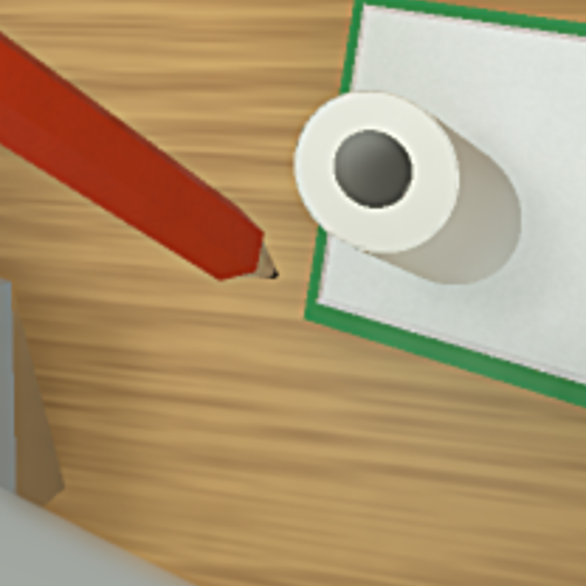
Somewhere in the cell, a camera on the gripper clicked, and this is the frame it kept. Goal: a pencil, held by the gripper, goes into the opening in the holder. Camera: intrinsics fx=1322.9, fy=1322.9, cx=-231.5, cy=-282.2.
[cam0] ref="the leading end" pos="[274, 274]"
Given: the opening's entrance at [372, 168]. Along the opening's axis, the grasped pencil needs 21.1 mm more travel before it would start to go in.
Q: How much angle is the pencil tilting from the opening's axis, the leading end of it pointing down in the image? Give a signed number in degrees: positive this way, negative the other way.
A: 6
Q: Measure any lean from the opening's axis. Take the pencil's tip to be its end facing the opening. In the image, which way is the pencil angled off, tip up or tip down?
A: Tip down
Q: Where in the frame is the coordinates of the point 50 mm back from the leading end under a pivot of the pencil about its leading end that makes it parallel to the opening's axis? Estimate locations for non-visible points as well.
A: [62, 197]
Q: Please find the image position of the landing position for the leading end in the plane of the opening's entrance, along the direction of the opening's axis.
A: [338, 297]
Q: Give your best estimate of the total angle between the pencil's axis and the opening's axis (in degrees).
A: 6°
